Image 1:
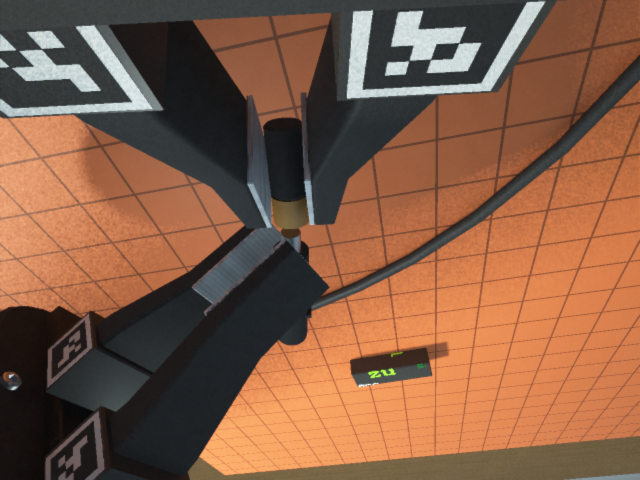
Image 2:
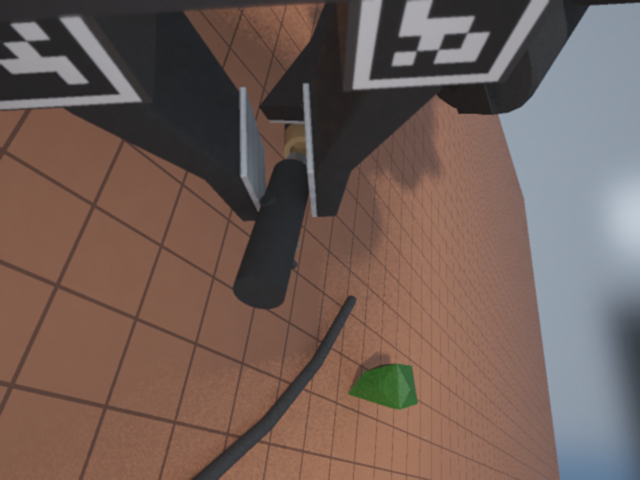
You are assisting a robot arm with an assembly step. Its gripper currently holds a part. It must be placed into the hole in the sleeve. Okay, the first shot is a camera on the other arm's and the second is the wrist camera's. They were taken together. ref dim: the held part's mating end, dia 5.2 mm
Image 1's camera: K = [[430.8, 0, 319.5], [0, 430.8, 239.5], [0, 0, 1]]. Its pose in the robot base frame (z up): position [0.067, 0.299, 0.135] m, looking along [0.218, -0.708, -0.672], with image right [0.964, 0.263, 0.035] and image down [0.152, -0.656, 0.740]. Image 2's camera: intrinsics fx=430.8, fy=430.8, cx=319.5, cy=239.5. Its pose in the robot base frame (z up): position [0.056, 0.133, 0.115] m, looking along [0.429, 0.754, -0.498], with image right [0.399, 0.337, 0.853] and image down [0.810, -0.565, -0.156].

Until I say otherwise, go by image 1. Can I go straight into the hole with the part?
No. Tilt the part's rear end 4° right and 9° towards the camera, pivoting on its tip. Move the part 0.06 cm right and 0.09 cm towards the camera. Then push it straight in.
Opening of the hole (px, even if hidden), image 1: (292, 219)
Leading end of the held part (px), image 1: (290, 231)
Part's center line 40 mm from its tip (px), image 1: (292, 331)
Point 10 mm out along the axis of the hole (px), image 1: (295, 254)
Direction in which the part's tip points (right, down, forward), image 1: [0.03, -0.76, -0.65]
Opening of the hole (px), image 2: (301, 152)
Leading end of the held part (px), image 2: (296, 160)
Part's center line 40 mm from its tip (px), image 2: (259, 289)
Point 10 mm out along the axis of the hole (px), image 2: (301, 176)
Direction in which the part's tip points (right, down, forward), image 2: [0.13, -0.71, 0.69]
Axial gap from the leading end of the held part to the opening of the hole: 0.39 cm
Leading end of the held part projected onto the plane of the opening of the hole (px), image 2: (296, 151)
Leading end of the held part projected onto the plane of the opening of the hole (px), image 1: (289, 218)
